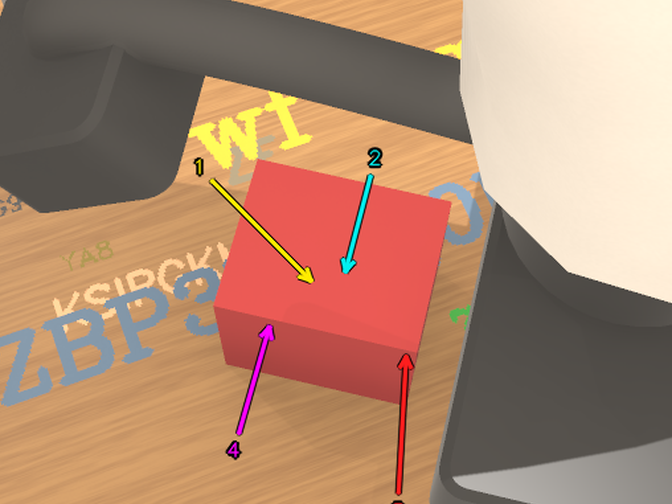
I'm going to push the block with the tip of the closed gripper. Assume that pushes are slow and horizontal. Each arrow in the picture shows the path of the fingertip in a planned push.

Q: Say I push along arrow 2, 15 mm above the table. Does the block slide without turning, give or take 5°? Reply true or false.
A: true

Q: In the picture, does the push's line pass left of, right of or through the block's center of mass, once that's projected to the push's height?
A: Through it

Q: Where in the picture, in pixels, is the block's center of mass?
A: (334, 286)

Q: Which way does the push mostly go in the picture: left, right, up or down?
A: down

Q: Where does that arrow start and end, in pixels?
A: From (370, 176) to (345, 271)
